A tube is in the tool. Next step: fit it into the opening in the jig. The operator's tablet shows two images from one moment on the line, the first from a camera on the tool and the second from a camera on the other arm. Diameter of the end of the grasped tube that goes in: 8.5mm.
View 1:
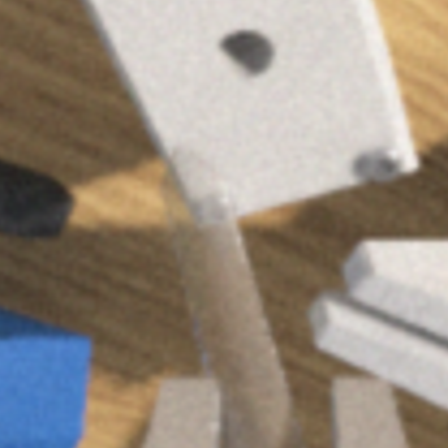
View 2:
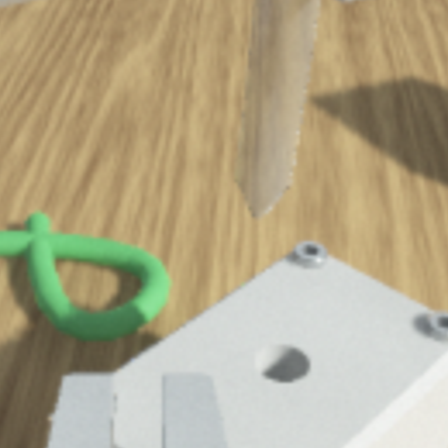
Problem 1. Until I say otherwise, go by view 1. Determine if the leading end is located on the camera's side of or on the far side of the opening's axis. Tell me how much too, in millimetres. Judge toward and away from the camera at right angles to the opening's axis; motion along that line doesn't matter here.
0.0 mm
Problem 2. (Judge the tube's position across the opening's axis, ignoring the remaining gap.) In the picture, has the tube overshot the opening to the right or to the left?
It has overshot to the left.
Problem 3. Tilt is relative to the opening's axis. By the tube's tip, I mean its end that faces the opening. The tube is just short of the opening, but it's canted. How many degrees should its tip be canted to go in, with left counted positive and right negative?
-10°
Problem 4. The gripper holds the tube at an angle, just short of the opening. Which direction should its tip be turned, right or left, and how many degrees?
Right, 10 degrees
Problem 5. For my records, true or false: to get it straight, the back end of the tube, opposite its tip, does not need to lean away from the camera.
True
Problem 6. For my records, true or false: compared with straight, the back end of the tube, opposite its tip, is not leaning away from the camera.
False
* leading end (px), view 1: (181, 149)
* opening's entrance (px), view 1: (244, 54)
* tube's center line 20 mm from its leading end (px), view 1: (209, 249)
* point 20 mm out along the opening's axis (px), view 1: (251, 131)
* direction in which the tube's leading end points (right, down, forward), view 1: [-0.23, -0.82, 0.52]
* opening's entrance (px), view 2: (282, 363)
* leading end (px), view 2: (257, 214)
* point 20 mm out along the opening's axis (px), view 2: (292, 265)
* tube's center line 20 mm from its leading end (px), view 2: (272, 112)
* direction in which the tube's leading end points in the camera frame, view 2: [-0.01, 0.55, 0.84]
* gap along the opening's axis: 23.5 mm
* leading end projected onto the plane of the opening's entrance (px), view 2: (249, 328)
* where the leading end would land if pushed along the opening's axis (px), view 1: (180, 57)
